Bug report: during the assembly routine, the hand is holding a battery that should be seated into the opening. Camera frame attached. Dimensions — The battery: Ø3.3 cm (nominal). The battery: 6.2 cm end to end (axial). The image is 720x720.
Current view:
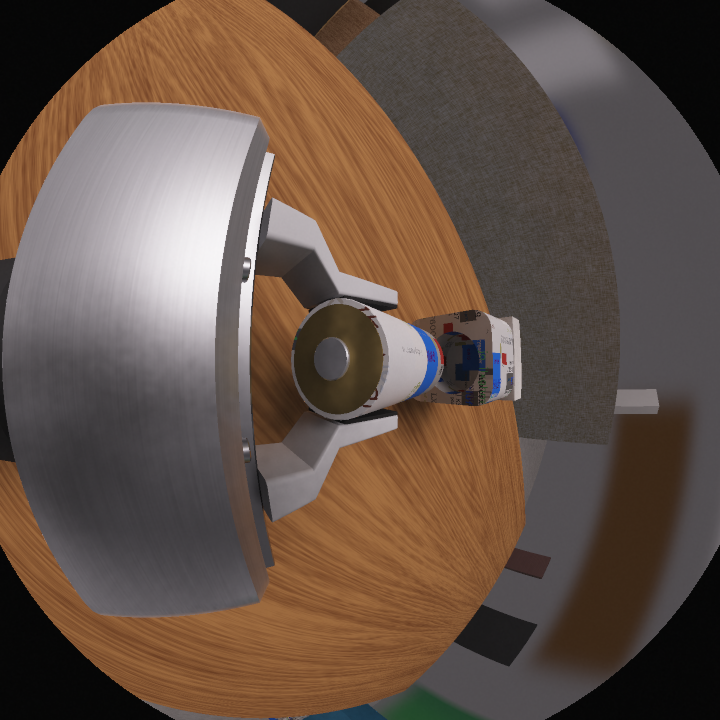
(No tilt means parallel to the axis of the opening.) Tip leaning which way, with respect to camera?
Away from the camera.

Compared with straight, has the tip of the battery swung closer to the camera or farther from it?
farther

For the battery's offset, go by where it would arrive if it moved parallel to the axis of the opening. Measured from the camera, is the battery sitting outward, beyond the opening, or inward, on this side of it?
Outward

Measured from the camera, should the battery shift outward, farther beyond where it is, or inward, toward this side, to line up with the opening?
Inward
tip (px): (410, 362)
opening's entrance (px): (451, 362)
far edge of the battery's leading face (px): (379, 361)
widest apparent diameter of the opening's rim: 62 px
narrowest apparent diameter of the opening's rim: 52 px
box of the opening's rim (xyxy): [427, 331, 479, 394]
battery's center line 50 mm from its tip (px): (354, 359)
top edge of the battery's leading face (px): (410, 327)
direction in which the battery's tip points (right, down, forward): [0.52, 0.02, 0.86]
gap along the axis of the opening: 25.6 mm
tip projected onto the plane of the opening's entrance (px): (440, 362)
